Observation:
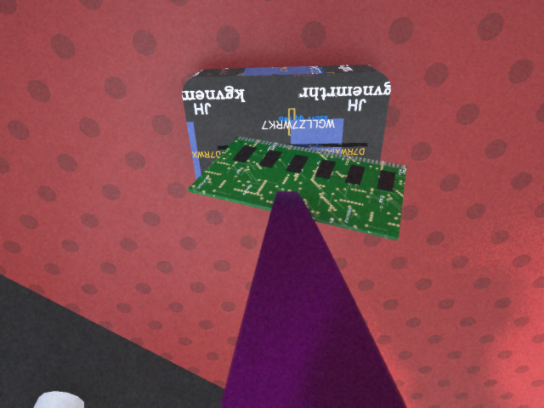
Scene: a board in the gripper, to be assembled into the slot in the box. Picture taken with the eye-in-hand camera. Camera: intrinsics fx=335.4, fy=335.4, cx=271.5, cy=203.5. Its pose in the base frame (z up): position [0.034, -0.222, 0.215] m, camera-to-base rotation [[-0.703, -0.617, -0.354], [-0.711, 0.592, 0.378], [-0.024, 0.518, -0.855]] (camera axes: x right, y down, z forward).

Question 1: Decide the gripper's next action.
Tilt the board's back end 20° right and 4° toward the camera, pivoting on its leading end. Roll it 3° counterclockwise, as seen from its back end. Move the board 12.9 mm left and 5.3 mm away from the camera. Then slide it straight in.
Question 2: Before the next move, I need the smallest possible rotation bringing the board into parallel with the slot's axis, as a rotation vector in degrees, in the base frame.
[19, -8, 0]
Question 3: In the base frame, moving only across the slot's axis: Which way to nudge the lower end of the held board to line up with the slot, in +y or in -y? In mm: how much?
+y, 13.6 mm
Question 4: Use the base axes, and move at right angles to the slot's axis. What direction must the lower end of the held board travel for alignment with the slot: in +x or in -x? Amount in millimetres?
+x, 2.8 mm
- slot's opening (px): (292, 146)
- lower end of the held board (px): (316, 150)
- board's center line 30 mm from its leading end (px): (299, 182)
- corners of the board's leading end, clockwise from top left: (241, 136), (402, 164), (401, 167), (241, 139)
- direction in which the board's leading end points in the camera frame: [0.35, -0.59, 0.73]
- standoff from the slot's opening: 25.7 mm
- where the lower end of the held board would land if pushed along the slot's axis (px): (312, 134)
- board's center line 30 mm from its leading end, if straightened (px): (322, 176)
